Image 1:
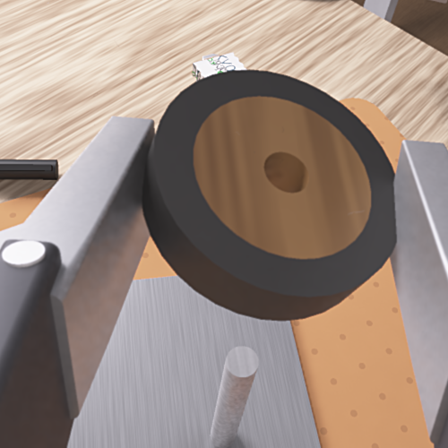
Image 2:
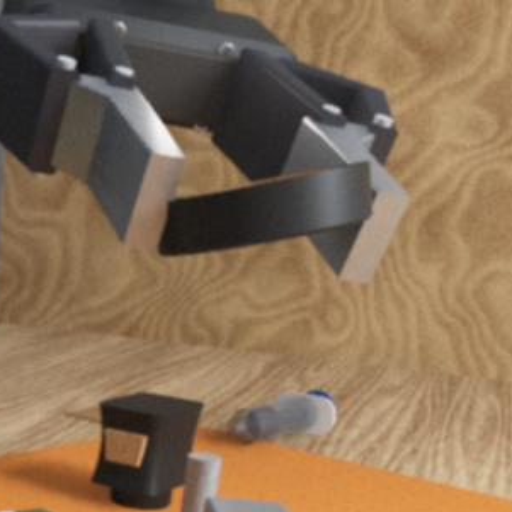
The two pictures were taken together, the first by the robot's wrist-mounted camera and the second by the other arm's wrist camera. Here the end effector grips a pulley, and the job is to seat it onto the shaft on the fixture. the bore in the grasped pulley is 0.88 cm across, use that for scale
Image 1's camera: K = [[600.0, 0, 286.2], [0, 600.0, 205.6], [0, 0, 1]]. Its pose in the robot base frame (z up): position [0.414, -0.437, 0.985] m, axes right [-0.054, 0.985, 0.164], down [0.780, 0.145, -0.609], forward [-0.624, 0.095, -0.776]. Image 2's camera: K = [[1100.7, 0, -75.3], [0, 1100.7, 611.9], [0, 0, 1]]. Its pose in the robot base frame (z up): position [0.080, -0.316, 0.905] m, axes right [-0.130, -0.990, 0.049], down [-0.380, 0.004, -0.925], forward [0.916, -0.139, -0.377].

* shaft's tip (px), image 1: [242, 361]
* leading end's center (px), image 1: [263, 205]
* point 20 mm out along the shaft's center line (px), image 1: [251, 326]
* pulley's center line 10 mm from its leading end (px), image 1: [282, 178]
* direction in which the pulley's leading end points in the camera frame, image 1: [-0.38, 0.50, 0.78]
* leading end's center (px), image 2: [262, 237]
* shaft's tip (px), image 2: [204, 456]
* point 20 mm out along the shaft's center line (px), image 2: [216, 379]
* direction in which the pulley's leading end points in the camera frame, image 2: [0.19, 0.93, 0.32]
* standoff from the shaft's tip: 55.0 mm
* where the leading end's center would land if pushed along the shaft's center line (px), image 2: [226, 465]
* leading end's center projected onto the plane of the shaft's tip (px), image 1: [235, 330]

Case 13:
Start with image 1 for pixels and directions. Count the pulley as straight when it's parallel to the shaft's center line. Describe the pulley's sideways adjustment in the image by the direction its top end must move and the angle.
Left, 14°

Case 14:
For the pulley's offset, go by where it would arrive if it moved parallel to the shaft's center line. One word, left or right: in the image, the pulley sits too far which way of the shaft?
left

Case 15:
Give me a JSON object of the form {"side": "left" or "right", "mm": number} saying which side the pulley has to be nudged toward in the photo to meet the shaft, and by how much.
{"side": "right", "mm": 3.6}

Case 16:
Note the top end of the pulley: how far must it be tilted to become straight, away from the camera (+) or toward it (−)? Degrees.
3°

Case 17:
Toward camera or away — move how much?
8.2 mm toward the camera.

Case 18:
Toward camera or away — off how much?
8.2 mm away from the camera.

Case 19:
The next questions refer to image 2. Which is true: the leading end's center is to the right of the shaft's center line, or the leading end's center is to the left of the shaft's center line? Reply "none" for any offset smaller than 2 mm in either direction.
right

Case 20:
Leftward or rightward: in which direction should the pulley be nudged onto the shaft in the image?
Leftward
